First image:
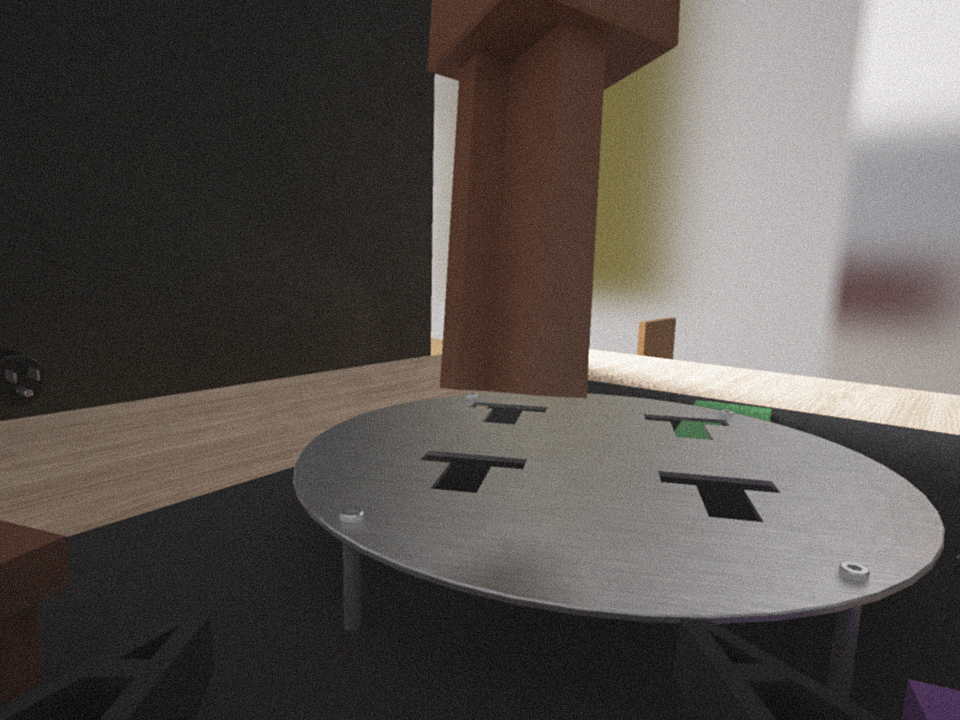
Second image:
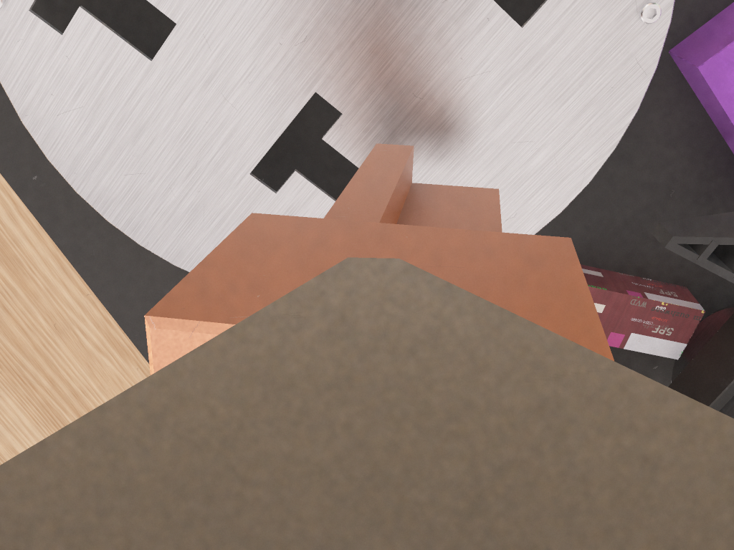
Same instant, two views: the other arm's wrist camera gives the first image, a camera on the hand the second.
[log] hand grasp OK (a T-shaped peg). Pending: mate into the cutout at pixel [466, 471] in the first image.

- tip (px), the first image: [525, 393]
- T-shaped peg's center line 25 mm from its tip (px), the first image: [530, 308]
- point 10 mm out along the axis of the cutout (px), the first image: [466, 443]
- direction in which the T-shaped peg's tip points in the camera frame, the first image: [-0.06, 1.00, -0.03]
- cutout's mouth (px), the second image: [324, 167]
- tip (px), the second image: [434, 207]
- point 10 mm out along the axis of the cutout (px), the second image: [323, 178]
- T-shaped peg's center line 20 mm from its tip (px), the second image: [430, 228]
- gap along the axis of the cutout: 35.2 mm
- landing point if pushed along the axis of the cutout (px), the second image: [426, 167]
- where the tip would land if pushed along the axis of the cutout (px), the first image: [521, 508]
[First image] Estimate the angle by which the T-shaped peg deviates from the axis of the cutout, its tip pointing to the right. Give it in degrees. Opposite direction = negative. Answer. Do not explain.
-2
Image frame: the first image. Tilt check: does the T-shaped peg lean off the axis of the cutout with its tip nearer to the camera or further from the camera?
nearer
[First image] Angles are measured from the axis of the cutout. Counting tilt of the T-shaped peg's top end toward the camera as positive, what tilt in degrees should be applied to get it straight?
11°
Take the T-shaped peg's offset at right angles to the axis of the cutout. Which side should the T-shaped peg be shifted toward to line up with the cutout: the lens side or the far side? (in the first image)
the far side
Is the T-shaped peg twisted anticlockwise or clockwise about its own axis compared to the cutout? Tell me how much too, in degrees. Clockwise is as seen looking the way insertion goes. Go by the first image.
39° anticlockwise
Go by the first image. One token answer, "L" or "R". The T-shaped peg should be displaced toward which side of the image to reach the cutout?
L
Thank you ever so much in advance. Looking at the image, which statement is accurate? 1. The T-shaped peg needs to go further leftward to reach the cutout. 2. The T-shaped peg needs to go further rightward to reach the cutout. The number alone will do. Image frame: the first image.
1
